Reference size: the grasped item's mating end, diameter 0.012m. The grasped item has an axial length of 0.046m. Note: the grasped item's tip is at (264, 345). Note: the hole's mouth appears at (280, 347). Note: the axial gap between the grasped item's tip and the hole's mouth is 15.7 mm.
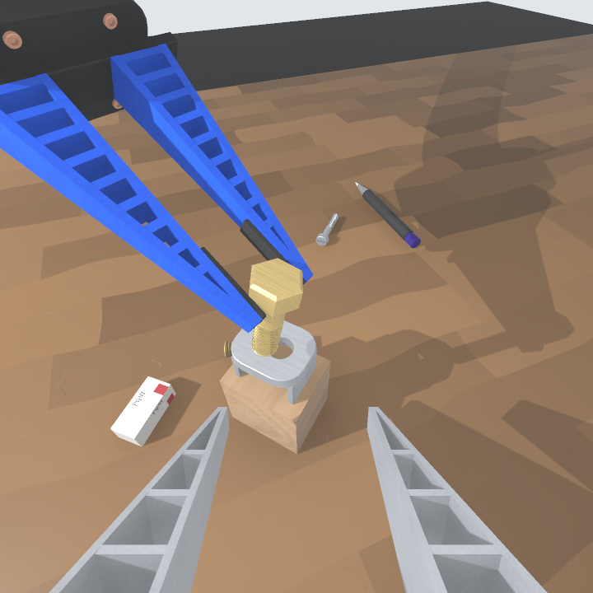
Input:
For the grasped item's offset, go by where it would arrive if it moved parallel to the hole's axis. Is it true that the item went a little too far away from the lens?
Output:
No

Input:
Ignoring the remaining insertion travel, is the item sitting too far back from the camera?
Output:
No.

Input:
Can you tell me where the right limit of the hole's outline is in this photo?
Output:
(293, 346)

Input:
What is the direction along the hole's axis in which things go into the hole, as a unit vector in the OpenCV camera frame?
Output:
[0.01, 0.68, 0.74]

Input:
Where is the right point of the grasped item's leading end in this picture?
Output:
(277, 345)

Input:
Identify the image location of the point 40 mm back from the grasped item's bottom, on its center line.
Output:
(275, 286)

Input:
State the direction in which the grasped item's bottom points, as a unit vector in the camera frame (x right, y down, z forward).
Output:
[-0.17, 0.65, 0.74]

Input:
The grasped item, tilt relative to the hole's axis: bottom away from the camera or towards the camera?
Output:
away

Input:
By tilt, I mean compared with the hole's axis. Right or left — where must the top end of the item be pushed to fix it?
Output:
It must be pushed to the left.

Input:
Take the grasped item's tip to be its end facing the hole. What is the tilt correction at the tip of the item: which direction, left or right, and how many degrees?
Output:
Right, 10°
